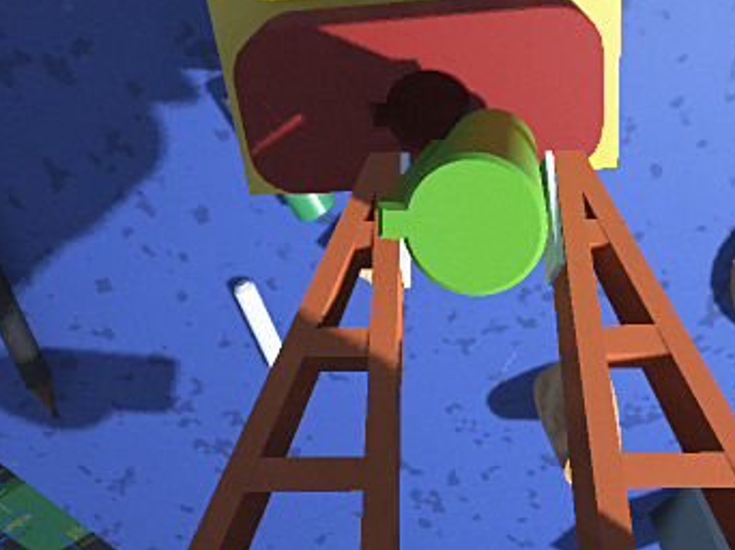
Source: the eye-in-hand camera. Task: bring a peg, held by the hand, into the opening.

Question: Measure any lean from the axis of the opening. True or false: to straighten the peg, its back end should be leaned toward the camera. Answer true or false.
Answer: false
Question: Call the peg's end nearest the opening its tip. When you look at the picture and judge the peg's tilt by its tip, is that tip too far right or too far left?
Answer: The tip is too far right.
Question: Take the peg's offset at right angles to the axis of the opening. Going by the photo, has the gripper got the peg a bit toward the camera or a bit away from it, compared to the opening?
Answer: A bit away from the camera, 5 mm.
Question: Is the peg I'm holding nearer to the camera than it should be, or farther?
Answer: It's farther than it should be.
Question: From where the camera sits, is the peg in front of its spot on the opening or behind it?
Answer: behind
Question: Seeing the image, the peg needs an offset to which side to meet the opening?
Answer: The left
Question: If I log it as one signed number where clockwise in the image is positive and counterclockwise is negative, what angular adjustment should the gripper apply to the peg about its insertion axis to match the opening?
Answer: -4.4°
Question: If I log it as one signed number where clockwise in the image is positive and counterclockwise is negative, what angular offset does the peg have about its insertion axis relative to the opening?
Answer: 4.4°
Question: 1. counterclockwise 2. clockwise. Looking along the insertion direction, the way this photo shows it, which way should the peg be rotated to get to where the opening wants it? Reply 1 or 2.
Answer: 1
